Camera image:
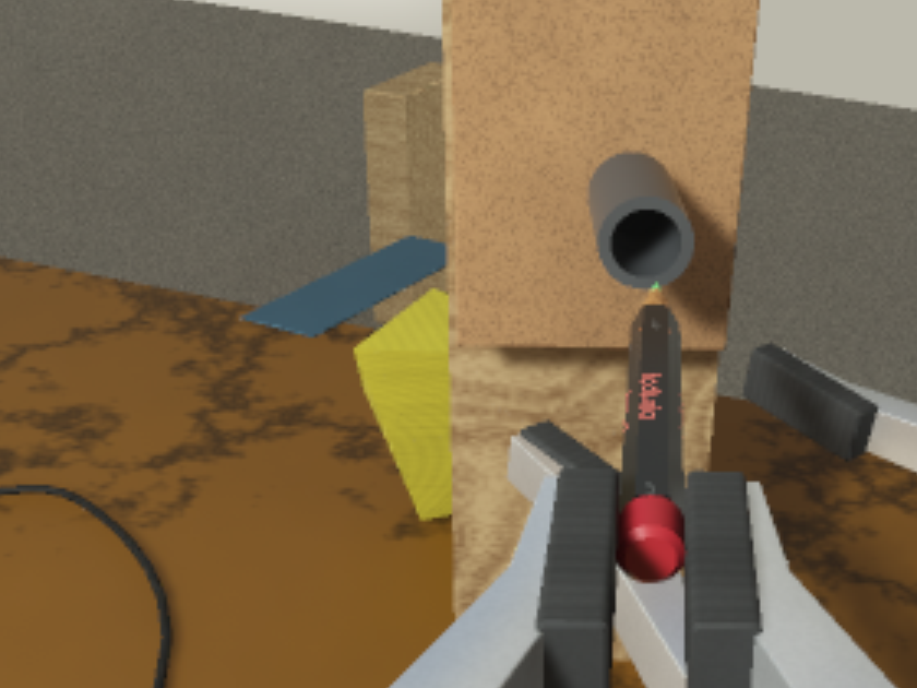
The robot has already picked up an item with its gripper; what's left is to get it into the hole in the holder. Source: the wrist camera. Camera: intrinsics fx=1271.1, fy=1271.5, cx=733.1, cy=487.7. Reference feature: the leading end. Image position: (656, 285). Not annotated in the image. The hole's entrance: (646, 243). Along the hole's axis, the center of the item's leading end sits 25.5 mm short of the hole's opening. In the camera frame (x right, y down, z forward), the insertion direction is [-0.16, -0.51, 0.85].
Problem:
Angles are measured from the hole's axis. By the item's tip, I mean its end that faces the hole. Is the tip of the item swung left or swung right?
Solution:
It's swung right.
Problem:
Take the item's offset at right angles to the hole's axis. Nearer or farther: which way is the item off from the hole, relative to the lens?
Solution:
Nearer
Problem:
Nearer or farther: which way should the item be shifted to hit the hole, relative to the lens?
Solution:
Farther
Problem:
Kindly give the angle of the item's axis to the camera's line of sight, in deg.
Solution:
21 degrees
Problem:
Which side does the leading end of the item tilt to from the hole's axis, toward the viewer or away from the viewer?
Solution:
Away
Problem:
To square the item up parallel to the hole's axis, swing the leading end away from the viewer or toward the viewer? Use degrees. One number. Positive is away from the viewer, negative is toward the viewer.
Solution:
-3
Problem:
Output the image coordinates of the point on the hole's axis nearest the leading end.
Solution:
(661, 294)
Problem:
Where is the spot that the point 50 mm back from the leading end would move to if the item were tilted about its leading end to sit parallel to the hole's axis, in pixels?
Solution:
(696, 419)
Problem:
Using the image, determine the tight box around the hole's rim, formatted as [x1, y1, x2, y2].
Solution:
[610, 209, 681, 277]
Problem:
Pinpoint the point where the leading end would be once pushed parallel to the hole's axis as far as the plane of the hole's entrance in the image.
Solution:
(641, 235)
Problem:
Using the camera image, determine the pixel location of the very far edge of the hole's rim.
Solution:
(656, 275)
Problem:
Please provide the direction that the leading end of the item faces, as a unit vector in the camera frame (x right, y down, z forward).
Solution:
[-0.05, -0.49, 0.87]
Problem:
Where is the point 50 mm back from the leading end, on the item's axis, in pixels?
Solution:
(653, 413)
